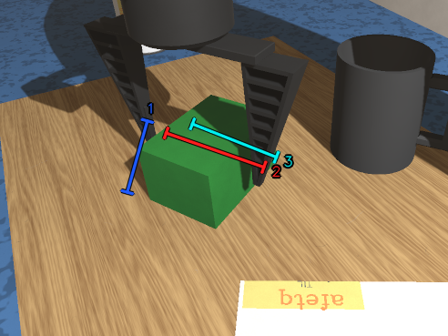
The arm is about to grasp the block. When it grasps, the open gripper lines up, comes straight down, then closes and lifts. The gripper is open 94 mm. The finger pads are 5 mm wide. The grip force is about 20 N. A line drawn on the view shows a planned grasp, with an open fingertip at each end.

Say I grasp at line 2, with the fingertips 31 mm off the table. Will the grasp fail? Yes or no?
No
